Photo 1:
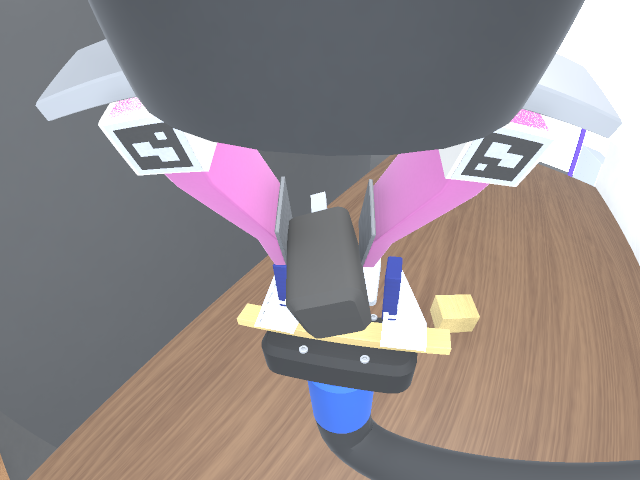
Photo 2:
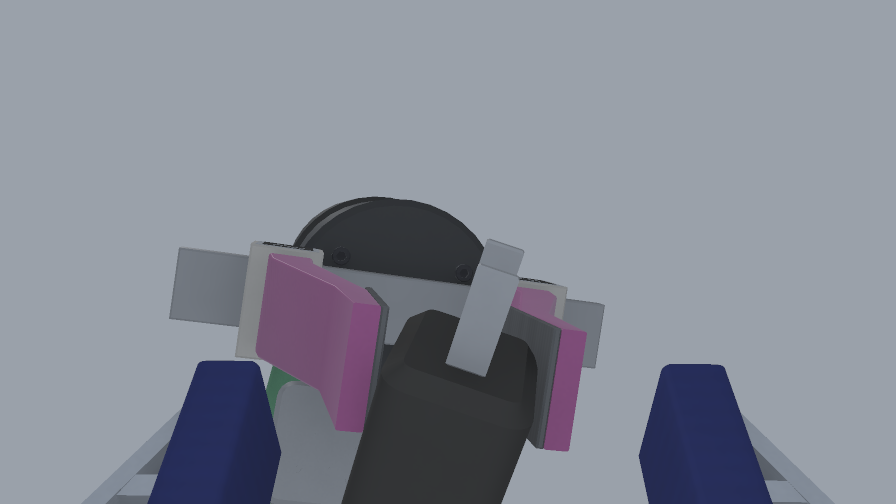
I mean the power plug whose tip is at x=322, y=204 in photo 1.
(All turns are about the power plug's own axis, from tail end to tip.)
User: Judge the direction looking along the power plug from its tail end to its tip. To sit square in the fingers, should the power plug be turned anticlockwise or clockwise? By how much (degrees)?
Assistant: 17 deg clockwise

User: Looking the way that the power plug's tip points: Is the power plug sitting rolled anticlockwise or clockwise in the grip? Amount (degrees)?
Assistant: 17 deg anticlockwise

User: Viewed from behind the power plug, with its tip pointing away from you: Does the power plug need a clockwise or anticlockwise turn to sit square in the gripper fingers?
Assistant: clockwise

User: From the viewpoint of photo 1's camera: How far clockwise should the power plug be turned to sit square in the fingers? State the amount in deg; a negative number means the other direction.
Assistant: 17

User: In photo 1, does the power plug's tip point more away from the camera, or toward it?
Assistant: away
